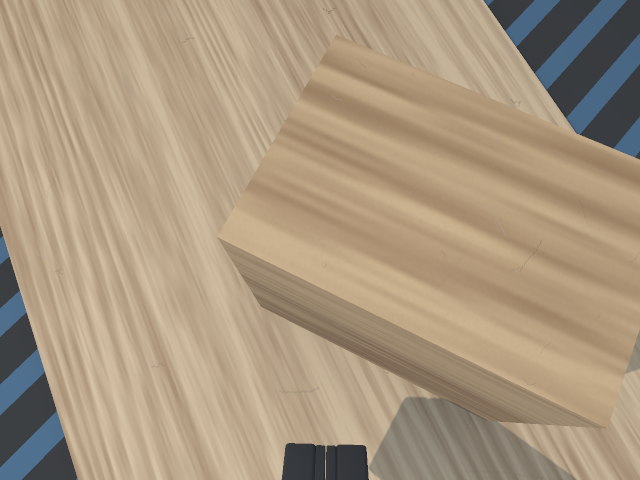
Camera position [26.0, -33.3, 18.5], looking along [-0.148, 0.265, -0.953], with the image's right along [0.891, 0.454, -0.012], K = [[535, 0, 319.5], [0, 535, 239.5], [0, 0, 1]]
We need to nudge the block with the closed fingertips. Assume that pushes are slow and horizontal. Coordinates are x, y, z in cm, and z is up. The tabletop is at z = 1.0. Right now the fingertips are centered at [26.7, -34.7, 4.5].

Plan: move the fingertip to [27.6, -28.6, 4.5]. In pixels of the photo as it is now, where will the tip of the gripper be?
[458, 276]

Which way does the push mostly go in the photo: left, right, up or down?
up

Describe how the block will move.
It slides, and turns counterclockwise by about 30° (seen from above).

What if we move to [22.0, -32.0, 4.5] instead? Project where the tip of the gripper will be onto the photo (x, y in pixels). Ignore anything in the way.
[214, 292]

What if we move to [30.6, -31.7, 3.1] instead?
[505, 434]

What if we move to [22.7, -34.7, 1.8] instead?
[205, 401]
